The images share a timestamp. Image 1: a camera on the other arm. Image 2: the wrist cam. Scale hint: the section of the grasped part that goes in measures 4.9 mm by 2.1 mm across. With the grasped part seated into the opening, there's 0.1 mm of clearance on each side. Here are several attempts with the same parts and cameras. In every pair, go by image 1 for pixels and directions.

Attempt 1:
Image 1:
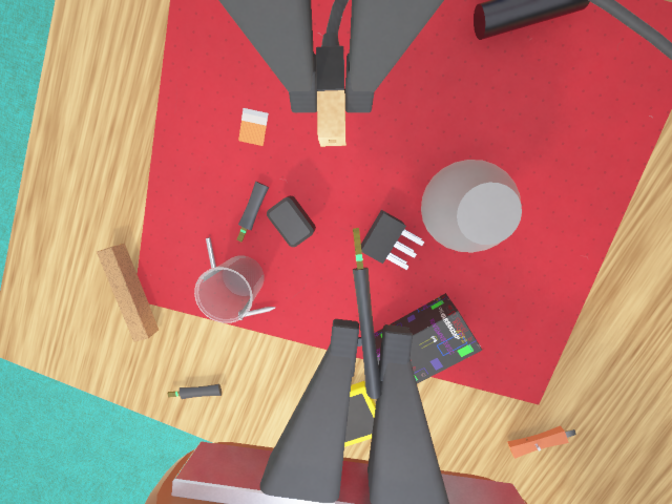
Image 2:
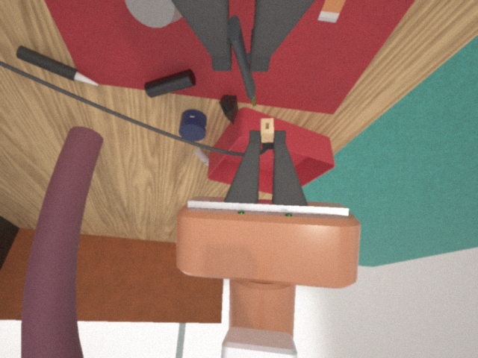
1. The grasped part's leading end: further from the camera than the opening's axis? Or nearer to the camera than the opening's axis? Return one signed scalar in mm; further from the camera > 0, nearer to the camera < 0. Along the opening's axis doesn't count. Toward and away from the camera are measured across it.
-1
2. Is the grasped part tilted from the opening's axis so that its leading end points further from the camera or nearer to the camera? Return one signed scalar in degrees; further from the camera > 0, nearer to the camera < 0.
+2.8
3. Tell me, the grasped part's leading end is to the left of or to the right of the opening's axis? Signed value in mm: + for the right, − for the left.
+7
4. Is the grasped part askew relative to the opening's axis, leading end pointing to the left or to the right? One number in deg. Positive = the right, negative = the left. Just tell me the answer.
-5.2

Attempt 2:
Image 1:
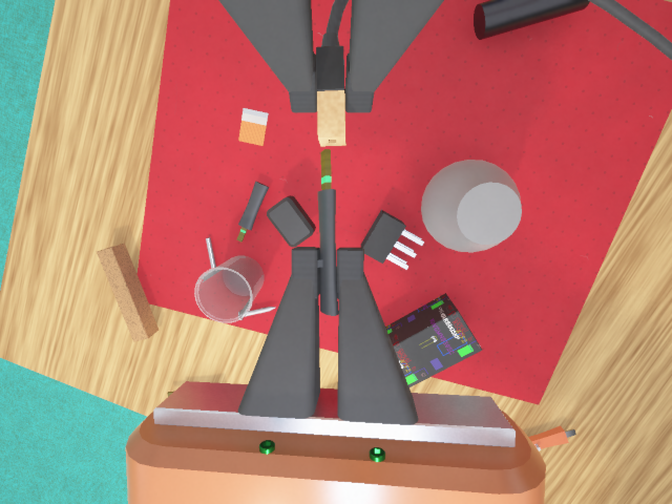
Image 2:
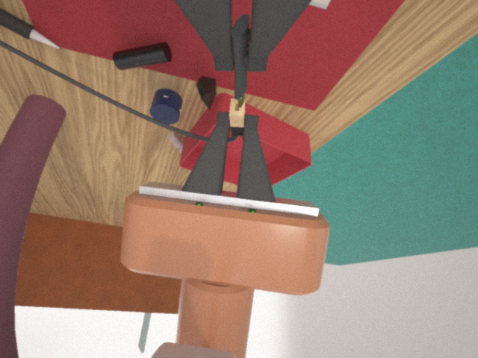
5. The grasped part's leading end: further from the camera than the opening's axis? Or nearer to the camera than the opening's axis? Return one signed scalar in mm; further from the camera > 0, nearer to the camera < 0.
0
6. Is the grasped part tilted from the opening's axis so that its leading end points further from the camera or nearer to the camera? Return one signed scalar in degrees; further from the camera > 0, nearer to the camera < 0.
0.0
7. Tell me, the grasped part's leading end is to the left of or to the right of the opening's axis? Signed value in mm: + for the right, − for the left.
-2
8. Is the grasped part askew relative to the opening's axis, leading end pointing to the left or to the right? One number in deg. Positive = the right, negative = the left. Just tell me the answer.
0.0
